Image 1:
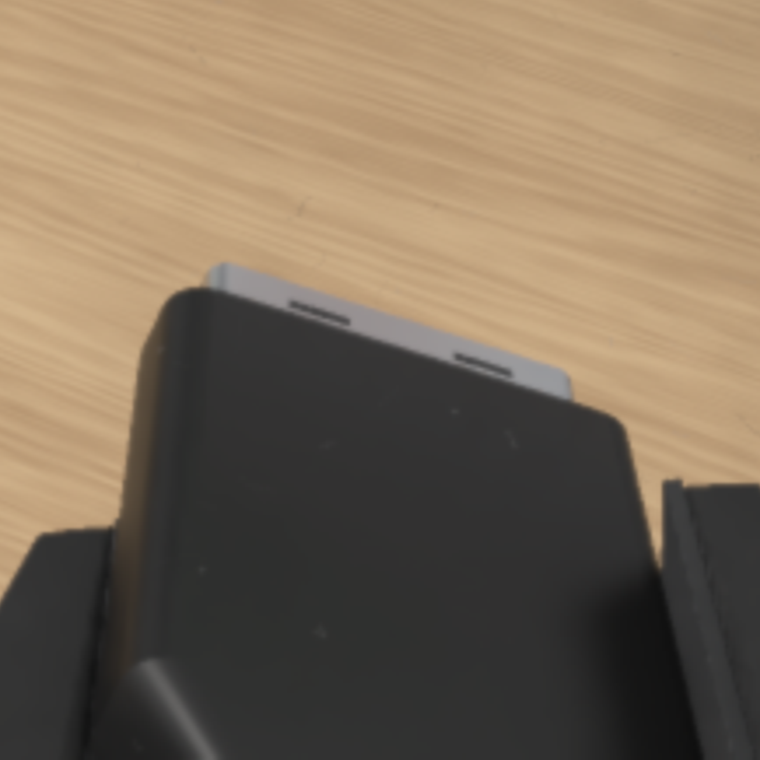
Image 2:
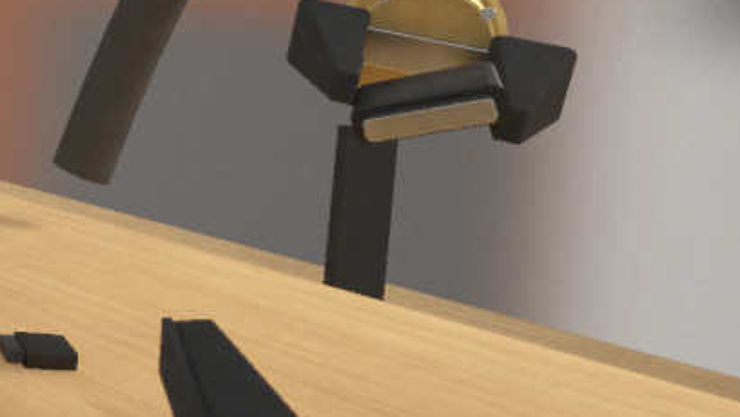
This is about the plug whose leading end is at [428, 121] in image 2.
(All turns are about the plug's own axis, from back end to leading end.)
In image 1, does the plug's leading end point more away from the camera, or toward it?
away

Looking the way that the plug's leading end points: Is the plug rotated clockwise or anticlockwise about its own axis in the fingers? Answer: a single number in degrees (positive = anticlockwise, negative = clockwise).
-27
